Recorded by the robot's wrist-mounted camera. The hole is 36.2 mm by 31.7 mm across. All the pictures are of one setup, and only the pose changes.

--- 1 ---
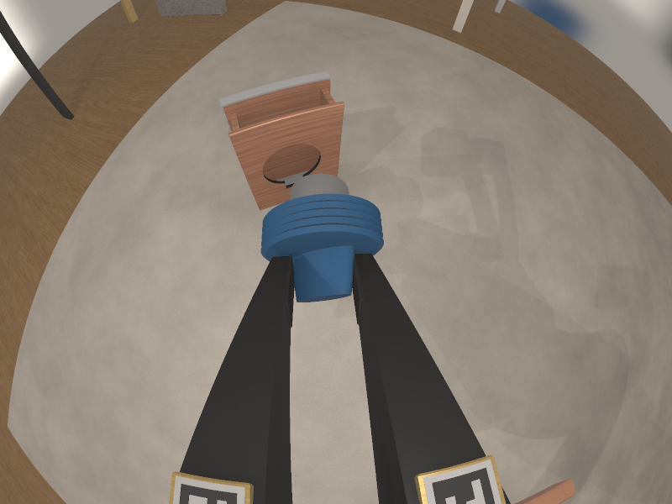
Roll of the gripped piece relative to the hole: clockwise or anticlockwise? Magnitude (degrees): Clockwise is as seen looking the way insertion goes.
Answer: anticlockwise, 28°
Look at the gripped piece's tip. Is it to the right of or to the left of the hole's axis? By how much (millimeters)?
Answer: right, 8 mm
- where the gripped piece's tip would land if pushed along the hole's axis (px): [305, 157]

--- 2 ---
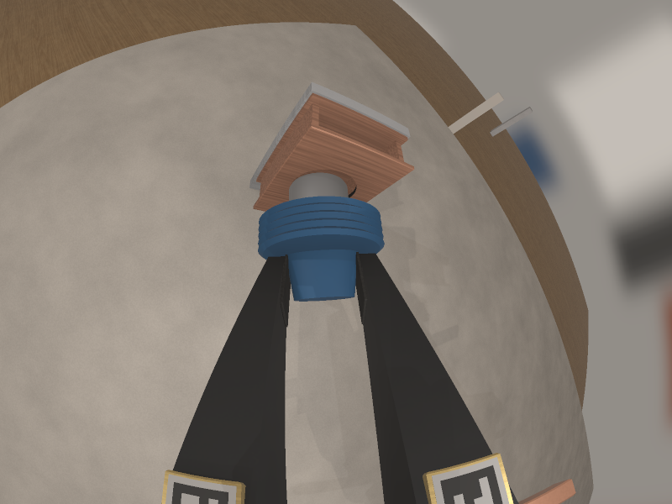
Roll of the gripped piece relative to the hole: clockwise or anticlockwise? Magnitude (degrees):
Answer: anticlockwise, 30°
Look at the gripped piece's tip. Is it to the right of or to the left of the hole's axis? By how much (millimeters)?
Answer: left, 3 mm
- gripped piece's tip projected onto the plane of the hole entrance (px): [318, 187]

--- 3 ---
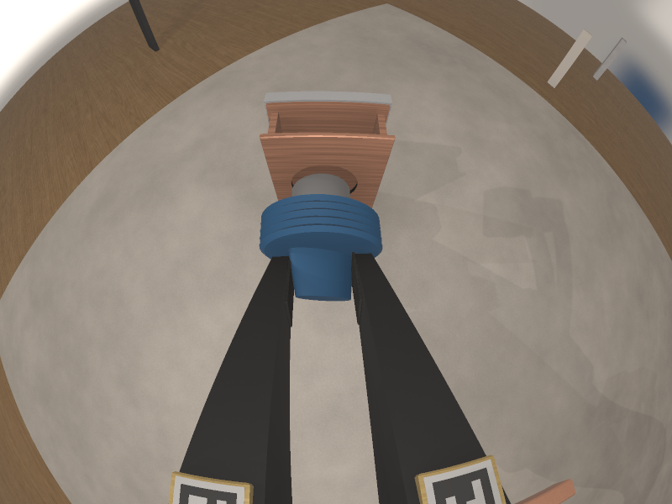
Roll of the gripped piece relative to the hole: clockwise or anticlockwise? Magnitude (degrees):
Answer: clockwise, 27°
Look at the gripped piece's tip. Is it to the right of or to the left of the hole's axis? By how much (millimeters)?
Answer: left, 2 mm
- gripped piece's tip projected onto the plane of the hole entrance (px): [320, 186]

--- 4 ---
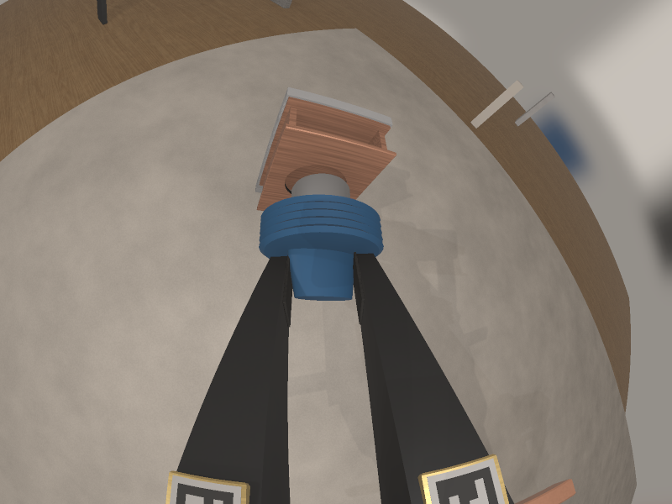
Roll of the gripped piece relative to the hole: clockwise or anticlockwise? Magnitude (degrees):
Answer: 0°
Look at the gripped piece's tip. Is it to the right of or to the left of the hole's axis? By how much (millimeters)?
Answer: right, 3 mm
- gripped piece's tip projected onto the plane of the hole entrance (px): [320, 177]

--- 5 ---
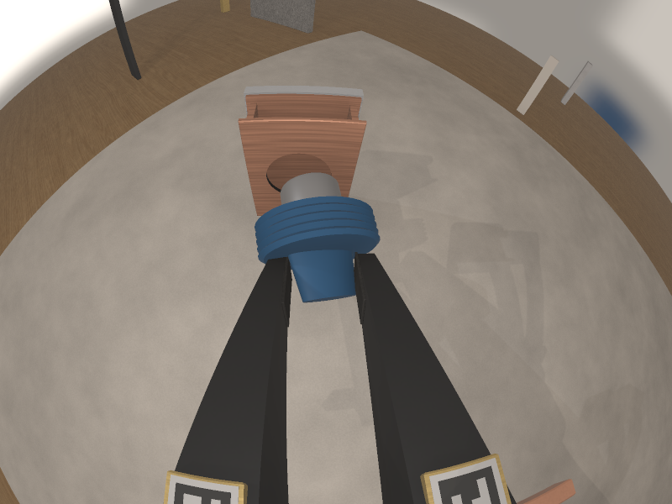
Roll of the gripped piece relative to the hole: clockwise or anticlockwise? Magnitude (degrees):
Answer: clockwise, 21°
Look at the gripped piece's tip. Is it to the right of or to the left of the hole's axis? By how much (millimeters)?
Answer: right, 5 mm
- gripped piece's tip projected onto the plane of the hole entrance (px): [309, 176]

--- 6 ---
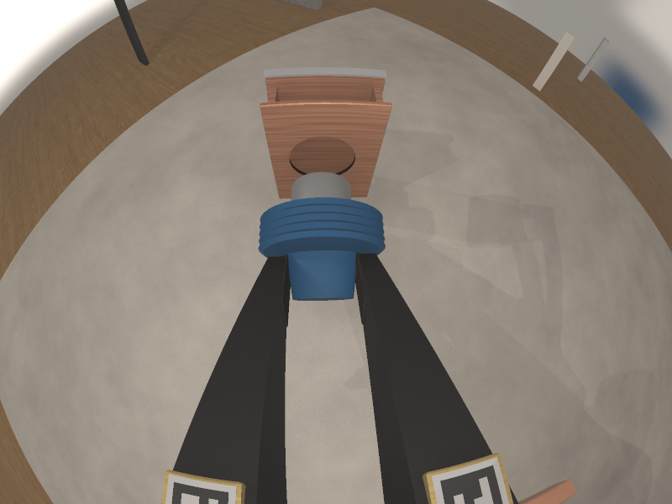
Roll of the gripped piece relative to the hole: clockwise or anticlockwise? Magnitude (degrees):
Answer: anticlockwise, 1°
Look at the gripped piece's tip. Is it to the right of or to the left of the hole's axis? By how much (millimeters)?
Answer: left, 1 mm
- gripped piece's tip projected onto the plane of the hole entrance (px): [320, 166]
